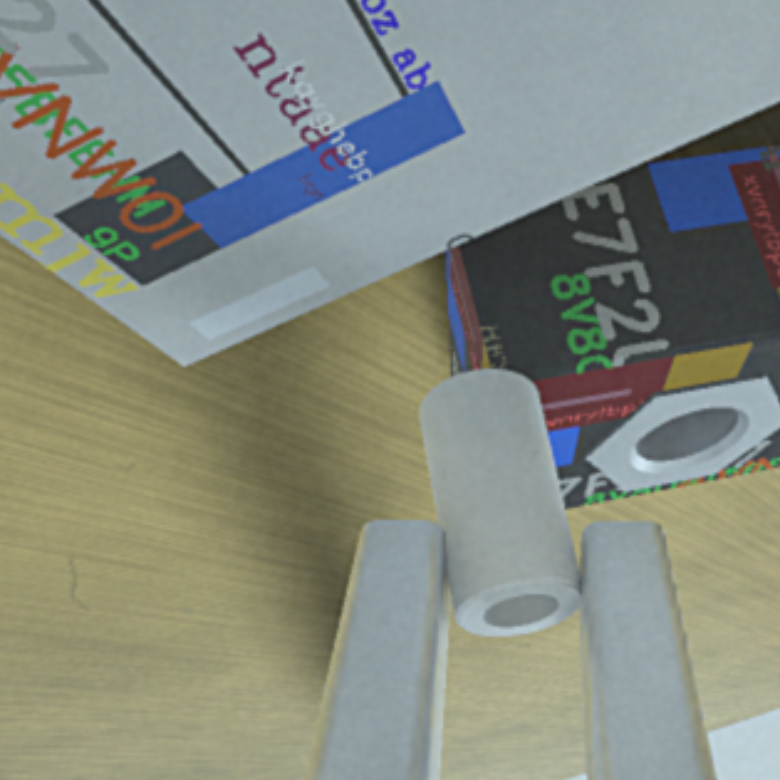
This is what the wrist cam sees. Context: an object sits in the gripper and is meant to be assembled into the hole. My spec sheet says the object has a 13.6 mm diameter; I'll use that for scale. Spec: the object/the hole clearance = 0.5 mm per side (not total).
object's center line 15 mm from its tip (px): [503, 525]

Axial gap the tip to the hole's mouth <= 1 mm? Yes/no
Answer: yes
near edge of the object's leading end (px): [462, 373]
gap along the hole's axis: 0.0008 m

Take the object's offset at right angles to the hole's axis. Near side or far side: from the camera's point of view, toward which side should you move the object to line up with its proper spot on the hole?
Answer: Far side

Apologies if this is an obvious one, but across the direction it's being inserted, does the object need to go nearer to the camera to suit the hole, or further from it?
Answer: further
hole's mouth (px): [689, 441]
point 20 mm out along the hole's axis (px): [732, 575]
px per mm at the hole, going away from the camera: 3.2
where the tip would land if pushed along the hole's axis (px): [477, 402]

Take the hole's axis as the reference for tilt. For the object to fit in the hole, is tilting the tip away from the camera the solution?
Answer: No

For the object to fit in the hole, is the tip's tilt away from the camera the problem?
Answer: Yes
